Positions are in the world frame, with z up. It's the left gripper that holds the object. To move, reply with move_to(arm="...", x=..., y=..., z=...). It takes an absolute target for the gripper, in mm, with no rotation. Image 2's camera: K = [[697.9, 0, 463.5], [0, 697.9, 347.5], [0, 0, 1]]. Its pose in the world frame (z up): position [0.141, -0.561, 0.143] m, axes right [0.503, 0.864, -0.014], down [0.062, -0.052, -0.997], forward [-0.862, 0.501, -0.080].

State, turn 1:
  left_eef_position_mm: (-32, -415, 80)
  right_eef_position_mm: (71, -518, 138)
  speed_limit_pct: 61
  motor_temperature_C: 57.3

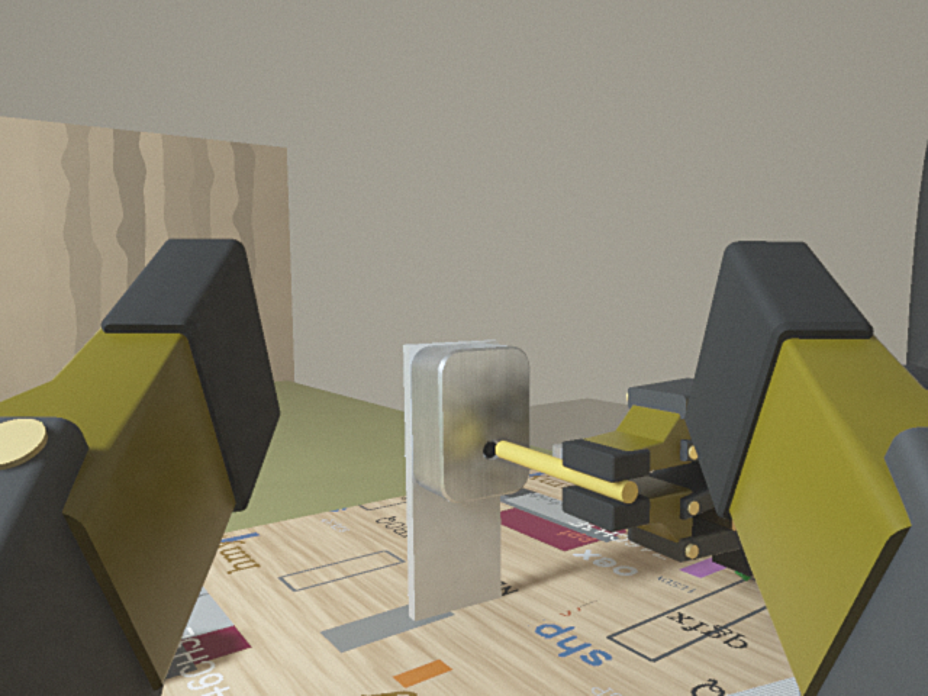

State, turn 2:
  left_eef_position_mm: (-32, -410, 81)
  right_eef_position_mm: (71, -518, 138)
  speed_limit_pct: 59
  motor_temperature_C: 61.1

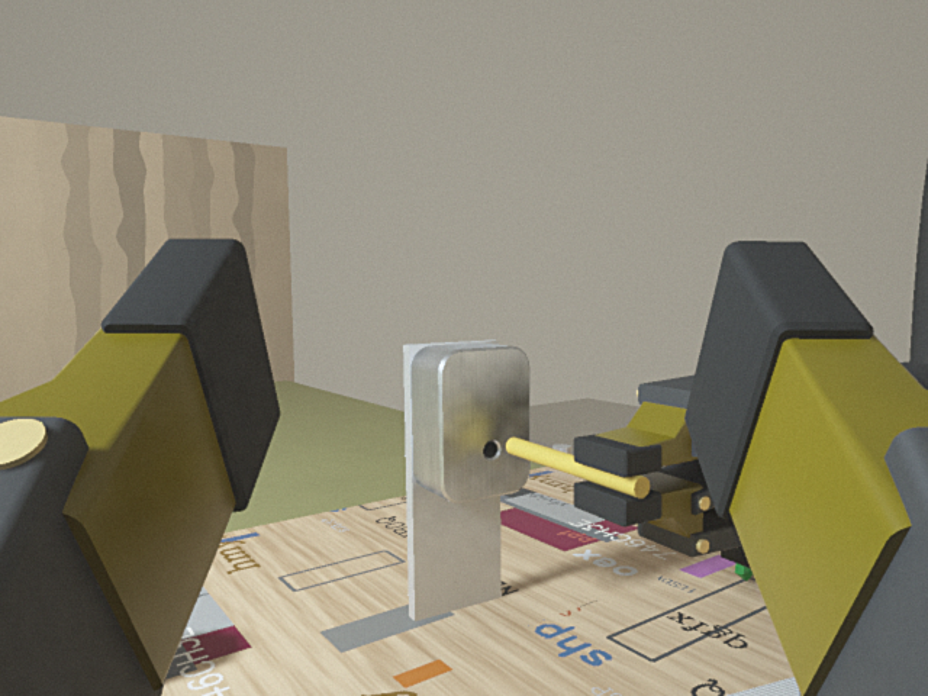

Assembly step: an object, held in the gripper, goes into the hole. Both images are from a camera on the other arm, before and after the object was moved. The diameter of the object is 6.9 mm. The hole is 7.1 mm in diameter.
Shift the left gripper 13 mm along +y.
move_to(arm="left", x=-32, y=-397, z=81)
